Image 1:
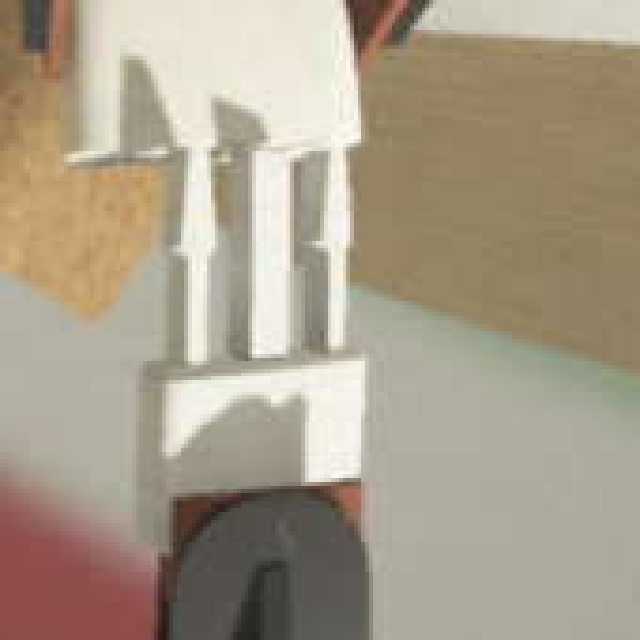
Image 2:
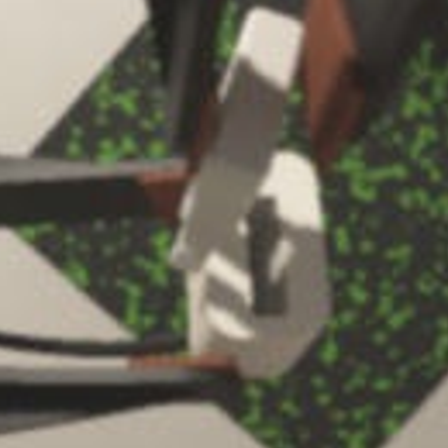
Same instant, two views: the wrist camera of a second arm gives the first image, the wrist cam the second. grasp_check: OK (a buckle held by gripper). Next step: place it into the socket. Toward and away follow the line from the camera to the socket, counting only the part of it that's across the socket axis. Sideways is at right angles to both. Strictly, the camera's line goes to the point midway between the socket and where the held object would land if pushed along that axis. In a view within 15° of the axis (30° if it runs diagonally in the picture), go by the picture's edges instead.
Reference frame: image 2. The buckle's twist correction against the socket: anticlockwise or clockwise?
The twist correction is anticlockwise.
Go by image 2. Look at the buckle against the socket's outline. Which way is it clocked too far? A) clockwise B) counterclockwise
A
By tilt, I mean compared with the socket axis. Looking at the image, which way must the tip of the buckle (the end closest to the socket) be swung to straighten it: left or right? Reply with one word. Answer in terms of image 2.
right
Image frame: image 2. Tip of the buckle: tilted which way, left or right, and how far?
4° to the left
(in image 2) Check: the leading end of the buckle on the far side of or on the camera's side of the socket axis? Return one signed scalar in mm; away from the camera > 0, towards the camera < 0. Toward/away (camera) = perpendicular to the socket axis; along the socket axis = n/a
1.5
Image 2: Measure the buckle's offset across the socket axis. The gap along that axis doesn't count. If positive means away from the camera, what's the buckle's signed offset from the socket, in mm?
+1.5 mm
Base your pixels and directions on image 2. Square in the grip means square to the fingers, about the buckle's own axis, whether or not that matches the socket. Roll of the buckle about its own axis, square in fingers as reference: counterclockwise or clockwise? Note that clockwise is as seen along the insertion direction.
Clockwise
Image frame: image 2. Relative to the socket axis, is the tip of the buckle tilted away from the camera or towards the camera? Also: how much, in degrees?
Away, 1°
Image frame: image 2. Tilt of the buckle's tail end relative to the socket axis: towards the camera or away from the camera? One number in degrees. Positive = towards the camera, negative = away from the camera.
1
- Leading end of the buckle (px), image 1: (258, 148)
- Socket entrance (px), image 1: (189, 156)
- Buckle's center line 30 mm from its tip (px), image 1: (254, 405)
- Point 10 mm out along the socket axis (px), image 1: (193, 235)
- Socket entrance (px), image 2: (265, 253)
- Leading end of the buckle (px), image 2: (200, 219)
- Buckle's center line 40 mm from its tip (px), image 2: (251, 108)
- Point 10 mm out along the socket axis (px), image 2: (276, 230)
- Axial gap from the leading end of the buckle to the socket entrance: 0.7 mm
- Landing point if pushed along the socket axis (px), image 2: (199, 221)
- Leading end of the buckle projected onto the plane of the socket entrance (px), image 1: (258, 142)
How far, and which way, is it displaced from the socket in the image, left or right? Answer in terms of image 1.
8.5 mm right
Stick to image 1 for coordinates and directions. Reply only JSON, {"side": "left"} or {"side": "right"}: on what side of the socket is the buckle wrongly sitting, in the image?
{"side": "right"}
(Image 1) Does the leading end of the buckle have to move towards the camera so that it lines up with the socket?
No
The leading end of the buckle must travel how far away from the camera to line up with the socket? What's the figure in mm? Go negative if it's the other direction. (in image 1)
10.4
